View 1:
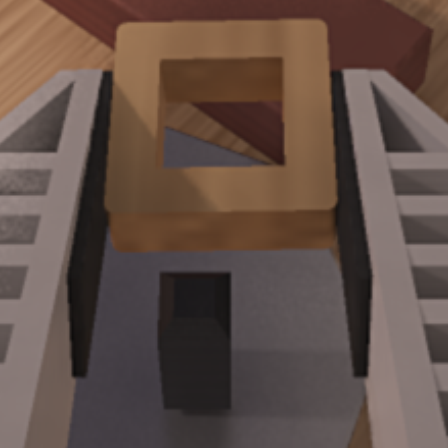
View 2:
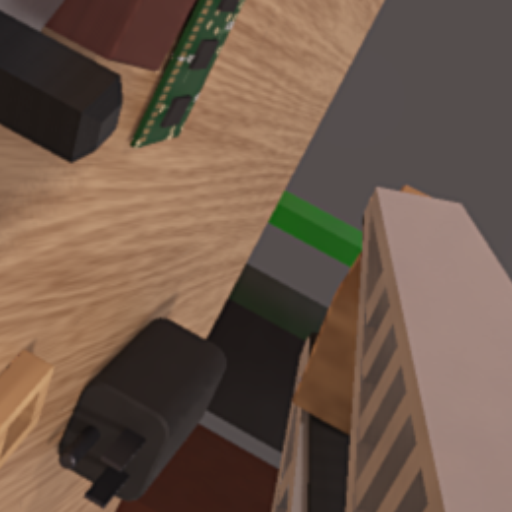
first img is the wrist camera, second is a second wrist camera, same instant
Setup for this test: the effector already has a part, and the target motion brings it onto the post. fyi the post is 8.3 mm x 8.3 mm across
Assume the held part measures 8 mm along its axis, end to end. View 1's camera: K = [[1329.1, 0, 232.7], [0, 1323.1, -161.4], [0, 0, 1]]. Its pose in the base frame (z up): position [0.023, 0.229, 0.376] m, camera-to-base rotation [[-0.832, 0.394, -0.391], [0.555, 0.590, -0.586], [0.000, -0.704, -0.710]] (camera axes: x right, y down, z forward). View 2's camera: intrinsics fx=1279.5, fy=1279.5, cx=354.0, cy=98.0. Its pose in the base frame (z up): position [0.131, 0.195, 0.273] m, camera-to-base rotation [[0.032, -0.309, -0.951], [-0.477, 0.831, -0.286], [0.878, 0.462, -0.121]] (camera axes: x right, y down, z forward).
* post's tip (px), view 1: (194, 298)
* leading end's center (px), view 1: (224, 153)
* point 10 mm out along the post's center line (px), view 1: (192, 256)
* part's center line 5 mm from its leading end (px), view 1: (222, 125)
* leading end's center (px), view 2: (348, 292)
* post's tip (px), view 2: (109, 126)
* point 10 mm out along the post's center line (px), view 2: (183, 166)
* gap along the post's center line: 33.4 mm
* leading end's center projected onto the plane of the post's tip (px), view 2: (97, 154)
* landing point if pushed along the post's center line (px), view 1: (225, 310)
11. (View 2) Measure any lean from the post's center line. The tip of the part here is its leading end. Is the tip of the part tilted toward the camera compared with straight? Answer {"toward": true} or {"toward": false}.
{"toward": false}
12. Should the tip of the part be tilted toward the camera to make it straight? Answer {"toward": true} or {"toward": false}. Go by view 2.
{"toward": true}
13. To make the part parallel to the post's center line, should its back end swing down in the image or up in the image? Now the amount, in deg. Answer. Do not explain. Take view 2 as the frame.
down, 1 degree
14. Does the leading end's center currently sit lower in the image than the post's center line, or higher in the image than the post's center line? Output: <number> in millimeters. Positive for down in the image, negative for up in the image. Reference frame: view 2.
3.5
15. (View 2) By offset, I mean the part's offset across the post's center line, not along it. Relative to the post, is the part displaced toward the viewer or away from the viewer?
Away from the viewer
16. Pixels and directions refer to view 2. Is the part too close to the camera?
No.
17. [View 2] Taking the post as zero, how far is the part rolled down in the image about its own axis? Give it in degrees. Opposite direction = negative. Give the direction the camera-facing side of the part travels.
0
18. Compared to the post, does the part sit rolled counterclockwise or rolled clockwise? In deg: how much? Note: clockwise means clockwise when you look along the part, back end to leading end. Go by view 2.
0 degrees
